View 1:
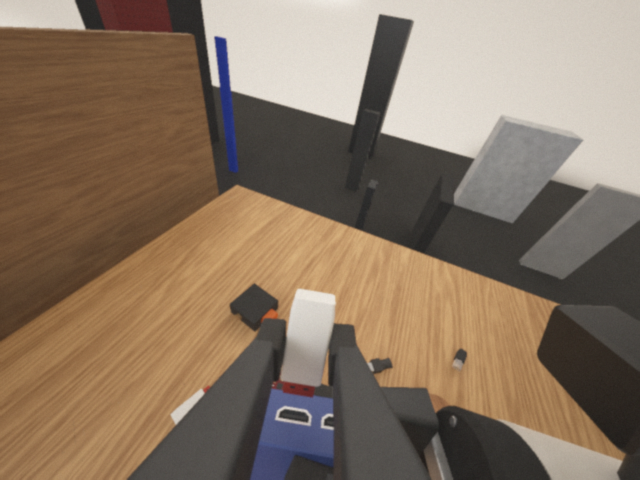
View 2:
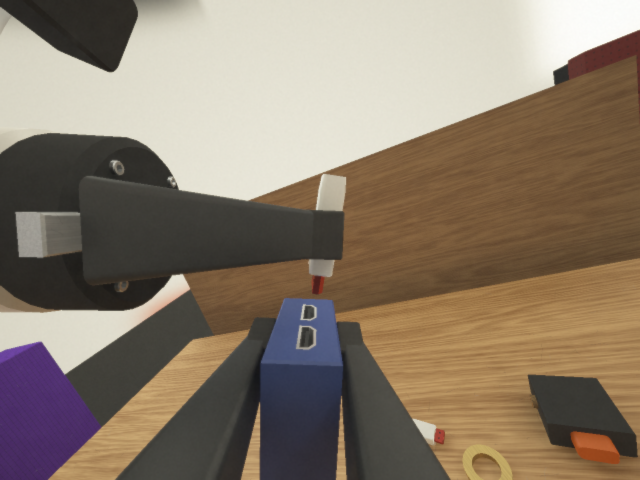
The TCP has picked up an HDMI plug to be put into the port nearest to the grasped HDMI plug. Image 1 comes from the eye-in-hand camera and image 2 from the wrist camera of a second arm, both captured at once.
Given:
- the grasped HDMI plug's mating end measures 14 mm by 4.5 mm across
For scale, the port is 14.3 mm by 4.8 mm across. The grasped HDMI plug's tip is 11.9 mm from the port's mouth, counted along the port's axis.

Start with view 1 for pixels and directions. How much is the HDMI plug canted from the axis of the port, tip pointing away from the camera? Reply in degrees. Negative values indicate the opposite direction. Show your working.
If it were straight, the HDMI plug would be seen about 38° from end-on
It's seen about 44° from end-on
Its tail end leans 44 - 38 = 6° away from the camera, so its tip points toward the camera
Answer: -6
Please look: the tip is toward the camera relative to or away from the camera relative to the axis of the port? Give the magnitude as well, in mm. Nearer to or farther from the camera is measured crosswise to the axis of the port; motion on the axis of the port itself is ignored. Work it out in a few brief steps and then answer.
View 1: tip at [298, 391], port at [294, 415]
View 2: tip at [316, 288], port at [309, 312]
Let g be the gap along the axis, d the offset away from view 1's camera, and s the offset to the right in view 1
s ≈ 0.9 mm
In view 1 it looks 9.1 mm out along the axis: 0.56 g + 0.83 d = 9.1
In view 2 it looks 10.5 mm out along the axis: 0.91 g + 0.03 d - 0.42 s = 10.5
Solving: g = 11.9 mm, d = 3.0 mm
Answer: away, 3.0 mm
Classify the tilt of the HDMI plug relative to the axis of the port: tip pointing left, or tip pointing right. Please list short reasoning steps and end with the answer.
Tip at [298, 391]
30 mm back along its center line: [308, 336]
If it were straight, that would be at [303, 340]
The difference has a component of 4.5 px right
At about 2.32 px/mm, that's 4.5 / 2.32 = 1.9 mm
Its tail end leans asin(1.9 / 30) = 4° that way, so its tip points left
Answer: left
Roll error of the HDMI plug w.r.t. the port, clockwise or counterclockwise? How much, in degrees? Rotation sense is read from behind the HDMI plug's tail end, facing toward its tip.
counterclockwise, 3°
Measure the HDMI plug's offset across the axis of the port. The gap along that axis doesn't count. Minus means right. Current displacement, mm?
-0.9 mm
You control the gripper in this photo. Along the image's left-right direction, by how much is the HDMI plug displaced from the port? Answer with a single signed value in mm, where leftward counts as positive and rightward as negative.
-0.9 mm
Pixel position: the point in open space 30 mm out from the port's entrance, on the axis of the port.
[298, 366]
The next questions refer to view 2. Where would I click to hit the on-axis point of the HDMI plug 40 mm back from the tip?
[329, 199]
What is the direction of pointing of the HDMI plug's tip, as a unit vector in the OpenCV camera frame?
[-0.14, 0.97, 0.19]
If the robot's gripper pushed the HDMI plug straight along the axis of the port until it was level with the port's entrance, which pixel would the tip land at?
[315, 313]
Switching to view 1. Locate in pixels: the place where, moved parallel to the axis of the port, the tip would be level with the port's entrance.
[296, 409]
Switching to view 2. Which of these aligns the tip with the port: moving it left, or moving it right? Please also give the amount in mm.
left, 3.0 mm
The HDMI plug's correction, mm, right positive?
-3.0 mm
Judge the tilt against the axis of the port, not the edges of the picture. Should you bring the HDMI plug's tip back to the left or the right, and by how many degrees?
The right, 6°
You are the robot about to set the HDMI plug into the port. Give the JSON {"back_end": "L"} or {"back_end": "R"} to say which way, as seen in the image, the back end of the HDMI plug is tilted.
{"back_end": "R"}
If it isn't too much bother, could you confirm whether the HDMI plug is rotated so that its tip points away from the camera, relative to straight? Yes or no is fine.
Yes
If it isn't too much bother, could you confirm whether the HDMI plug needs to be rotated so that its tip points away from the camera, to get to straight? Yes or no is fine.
No
